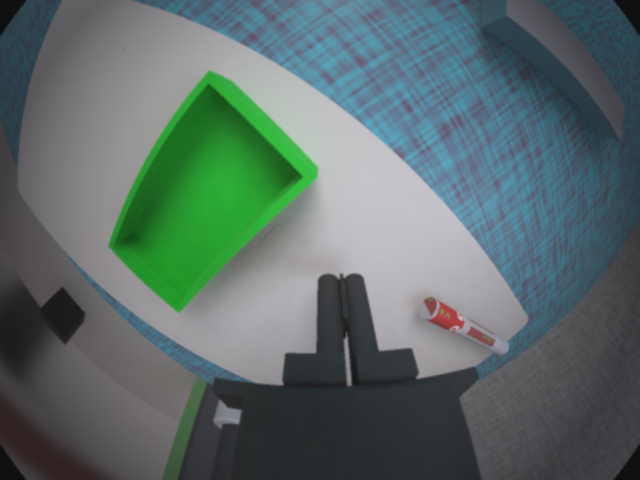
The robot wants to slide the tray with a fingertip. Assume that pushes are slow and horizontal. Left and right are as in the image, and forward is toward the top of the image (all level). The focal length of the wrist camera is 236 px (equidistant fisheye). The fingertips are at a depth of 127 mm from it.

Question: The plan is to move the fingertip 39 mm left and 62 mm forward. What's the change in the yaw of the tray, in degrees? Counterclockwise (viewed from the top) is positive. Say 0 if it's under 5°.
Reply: 24

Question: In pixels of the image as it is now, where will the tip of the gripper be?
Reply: (257, 169)

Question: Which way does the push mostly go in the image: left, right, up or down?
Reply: up

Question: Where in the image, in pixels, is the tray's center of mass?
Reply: (194, 206)
